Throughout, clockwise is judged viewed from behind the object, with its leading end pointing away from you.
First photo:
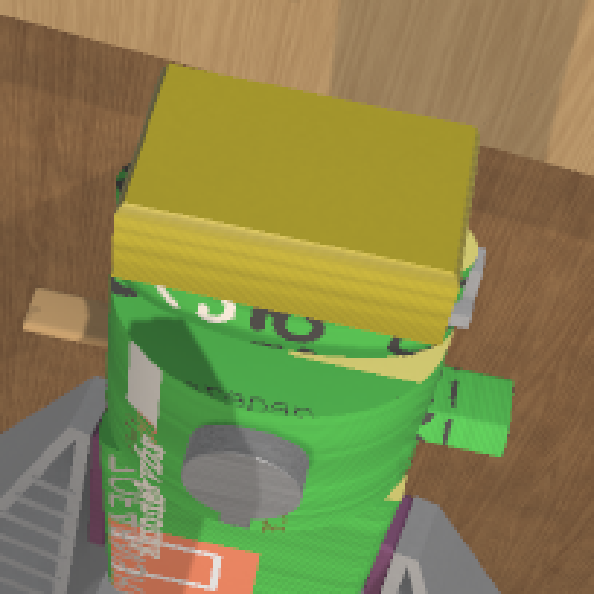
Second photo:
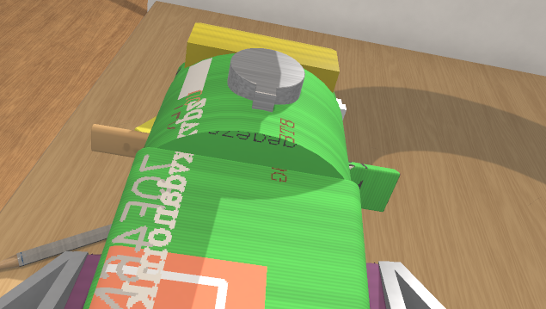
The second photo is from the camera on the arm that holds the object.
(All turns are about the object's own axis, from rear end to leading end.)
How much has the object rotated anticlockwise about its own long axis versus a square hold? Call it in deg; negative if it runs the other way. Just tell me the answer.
-10
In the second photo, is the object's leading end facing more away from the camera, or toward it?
Away
